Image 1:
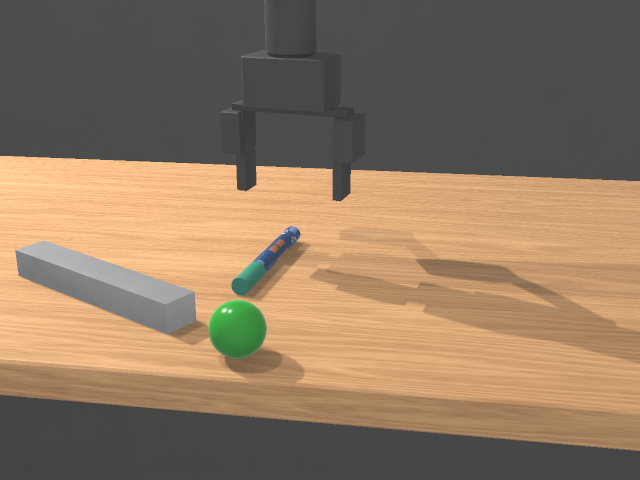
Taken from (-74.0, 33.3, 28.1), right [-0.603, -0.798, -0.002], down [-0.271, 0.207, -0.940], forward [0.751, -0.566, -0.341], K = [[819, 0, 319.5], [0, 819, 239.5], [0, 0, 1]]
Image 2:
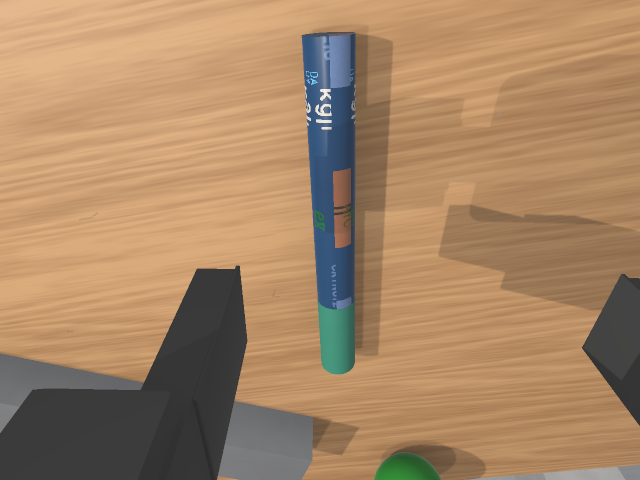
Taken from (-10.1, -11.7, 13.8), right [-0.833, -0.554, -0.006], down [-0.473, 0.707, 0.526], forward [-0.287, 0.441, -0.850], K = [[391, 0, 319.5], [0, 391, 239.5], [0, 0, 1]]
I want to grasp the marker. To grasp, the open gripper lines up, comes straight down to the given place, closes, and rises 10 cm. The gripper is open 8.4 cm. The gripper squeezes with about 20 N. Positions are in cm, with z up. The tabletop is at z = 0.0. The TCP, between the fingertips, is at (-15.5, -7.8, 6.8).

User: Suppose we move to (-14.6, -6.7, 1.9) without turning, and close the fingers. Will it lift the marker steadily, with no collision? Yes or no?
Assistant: No

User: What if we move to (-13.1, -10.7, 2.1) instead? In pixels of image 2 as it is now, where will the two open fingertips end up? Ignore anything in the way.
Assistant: (242, 97) and (533, 104)
